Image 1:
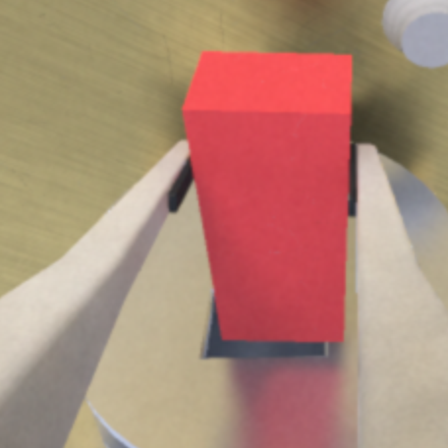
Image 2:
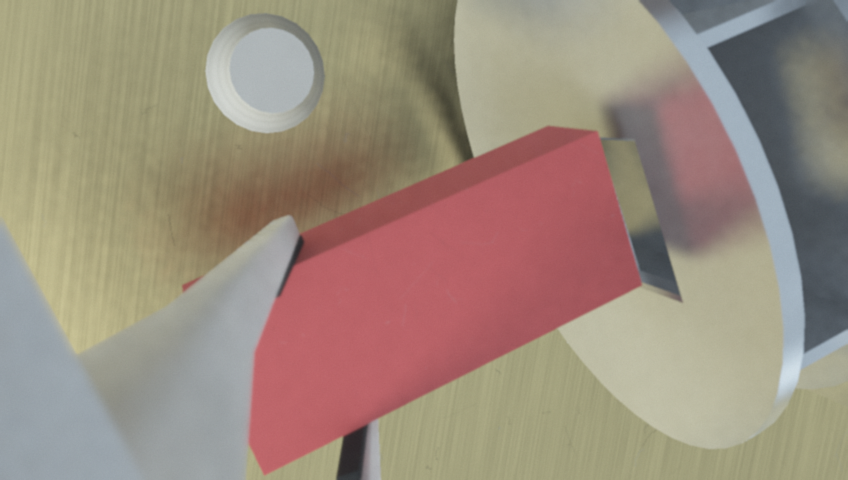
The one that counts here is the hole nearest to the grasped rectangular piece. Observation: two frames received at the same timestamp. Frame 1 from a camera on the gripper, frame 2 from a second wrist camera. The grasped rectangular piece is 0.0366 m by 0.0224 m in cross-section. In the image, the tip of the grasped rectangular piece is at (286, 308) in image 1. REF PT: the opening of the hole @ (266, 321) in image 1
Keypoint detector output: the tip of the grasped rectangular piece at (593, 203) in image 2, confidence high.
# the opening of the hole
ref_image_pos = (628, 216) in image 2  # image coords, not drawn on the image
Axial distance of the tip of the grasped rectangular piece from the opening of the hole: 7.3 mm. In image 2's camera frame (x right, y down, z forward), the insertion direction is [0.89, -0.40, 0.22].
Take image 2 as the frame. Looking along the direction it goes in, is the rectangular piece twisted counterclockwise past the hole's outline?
No.

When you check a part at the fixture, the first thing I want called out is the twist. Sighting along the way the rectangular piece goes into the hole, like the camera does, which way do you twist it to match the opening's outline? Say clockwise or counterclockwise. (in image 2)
counterclockwise

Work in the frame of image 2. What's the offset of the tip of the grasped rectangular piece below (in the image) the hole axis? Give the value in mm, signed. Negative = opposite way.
-6.1

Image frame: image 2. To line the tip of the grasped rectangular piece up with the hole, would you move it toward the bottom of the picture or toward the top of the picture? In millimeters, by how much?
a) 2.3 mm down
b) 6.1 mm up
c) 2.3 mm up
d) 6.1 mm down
d

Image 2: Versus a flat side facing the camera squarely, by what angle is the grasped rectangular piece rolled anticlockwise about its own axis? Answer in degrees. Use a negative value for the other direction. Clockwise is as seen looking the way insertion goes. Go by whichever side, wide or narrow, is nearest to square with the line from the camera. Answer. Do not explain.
-20

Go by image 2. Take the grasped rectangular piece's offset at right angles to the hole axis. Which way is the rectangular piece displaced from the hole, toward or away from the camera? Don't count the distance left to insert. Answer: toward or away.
toward

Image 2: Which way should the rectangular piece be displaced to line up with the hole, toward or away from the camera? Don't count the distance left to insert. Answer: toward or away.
away

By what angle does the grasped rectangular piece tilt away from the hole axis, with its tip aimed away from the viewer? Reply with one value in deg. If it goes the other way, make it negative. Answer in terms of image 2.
0

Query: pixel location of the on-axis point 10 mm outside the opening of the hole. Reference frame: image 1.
(265, 302)

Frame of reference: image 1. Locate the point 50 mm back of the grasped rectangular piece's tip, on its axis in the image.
(279, 198)

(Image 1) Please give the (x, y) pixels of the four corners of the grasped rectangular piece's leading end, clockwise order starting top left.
(233, 276), (345, 279), (343, 342), (222, 339)

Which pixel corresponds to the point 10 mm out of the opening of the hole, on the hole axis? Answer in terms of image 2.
(591, 233)

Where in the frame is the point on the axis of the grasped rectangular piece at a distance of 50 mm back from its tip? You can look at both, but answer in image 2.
(397, 295)

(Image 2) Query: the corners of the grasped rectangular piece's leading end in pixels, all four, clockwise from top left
(547, 125), (597, 130), (642, 285), (590, 263)

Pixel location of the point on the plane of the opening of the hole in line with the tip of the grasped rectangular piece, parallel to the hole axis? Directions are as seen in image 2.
(620, 190)

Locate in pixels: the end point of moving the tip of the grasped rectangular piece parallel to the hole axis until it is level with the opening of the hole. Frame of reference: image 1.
(287, 321)
